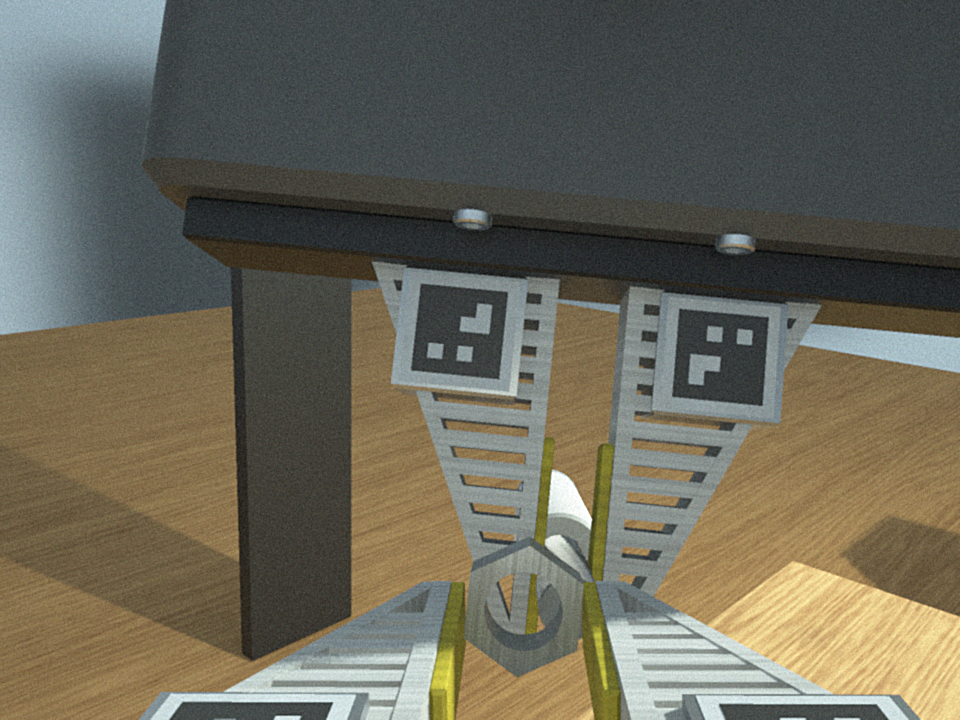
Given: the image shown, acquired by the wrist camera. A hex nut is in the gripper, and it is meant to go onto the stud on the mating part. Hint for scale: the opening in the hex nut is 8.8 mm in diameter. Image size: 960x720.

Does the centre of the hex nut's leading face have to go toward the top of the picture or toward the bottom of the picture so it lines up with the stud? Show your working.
Leading end at [523, 597], stud at [570, 609]
Gap along the axis ≈ 0.2 mm
Pushed straight on, it lands at [523, 597]
Its miss has a component of 11.9 px toward the top of the picture
Scale that way ≈ 8.41 px/mm
Offset = 11.9 / 8.41 = 1.4 mm
Final answer: Down
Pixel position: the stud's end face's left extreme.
[538, 609]
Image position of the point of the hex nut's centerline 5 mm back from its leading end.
[523, 607]
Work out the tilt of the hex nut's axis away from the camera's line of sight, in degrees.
13
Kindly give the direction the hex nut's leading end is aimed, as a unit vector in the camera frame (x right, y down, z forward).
[0.04, 0.03, 1.00]
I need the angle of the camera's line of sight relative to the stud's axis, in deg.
14
